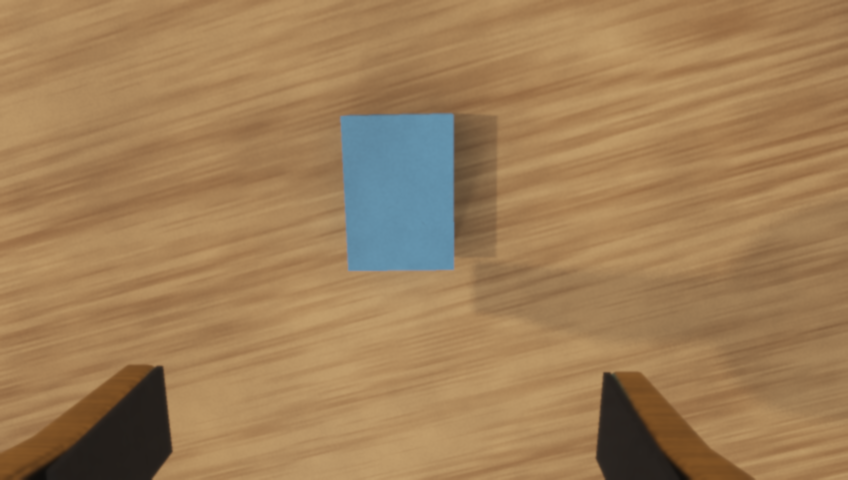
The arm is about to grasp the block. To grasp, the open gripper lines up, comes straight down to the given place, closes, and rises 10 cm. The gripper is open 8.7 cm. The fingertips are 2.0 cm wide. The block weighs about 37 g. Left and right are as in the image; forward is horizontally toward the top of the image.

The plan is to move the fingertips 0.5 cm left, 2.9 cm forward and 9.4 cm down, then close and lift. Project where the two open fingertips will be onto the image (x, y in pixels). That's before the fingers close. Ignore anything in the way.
[267, 193] and [516, 195]

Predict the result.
It's held firmly, and lifts cleanly.

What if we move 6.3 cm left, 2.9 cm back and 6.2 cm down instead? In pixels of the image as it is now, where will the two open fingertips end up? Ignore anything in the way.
[72, 388] and [341, 391]

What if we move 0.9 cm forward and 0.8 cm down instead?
[181, 350] and [591, 355]

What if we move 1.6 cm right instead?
[247, 409] and [679, 416]

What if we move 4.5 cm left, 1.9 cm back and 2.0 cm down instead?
[32, 434] and [385, 440]

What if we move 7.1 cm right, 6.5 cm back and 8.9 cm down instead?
[479, 443] and [711, 447]

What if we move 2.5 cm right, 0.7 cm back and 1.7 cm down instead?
[312, 399] and [685, 404]

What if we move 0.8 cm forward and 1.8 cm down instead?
[199, 337] and [579, 342]
